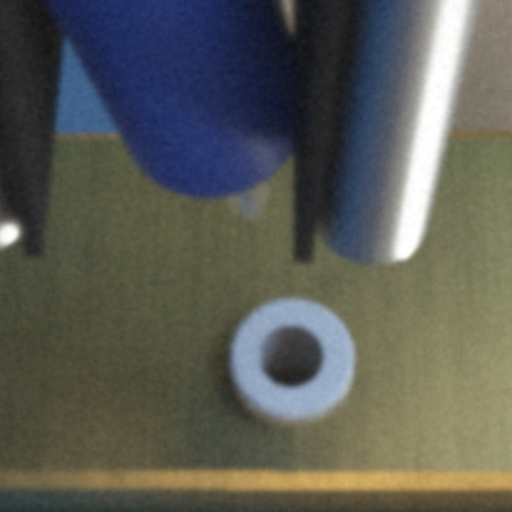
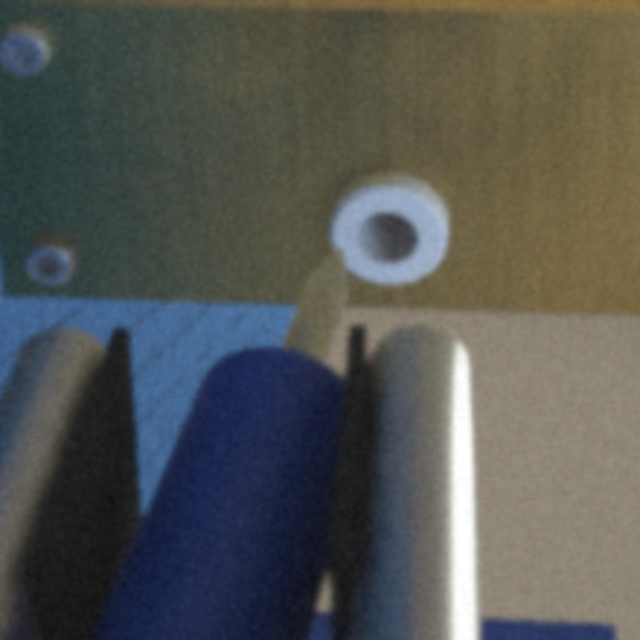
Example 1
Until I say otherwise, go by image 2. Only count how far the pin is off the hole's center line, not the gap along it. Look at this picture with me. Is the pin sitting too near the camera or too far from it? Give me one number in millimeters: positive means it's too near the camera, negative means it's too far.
+7 mm
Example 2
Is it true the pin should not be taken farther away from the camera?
No
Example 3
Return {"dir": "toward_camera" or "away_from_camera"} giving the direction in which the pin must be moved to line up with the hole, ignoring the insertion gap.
{"dir": "away_from_camera"}
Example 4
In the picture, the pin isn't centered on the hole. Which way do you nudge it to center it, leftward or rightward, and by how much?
Rightward, 4 mm
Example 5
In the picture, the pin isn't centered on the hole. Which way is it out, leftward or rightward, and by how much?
Leftward, 4 mm
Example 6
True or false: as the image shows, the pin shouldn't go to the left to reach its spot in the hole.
True
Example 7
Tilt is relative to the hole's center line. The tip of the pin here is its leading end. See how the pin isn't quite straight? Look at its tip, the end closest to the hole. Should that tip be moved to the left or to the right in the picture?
Left
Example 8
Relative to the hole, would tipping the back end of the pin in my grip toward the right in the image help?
Yes
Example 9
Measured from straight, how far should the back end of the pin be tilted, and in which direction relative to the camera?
3°, toward the camera
